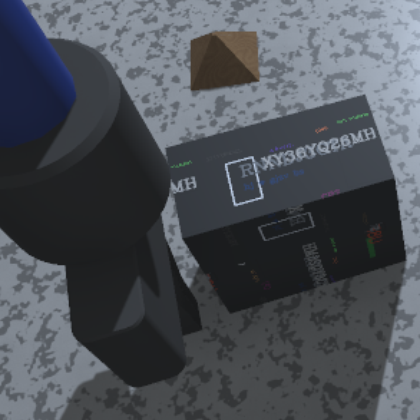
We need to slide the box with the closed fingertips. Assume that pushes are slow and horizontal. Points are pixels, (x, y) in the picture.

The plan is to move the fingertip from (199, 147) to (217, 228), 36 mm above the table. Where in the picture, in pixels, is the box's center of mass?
(294, 208)

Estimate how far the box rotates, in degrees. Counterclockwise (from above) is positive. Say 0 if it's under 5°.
31
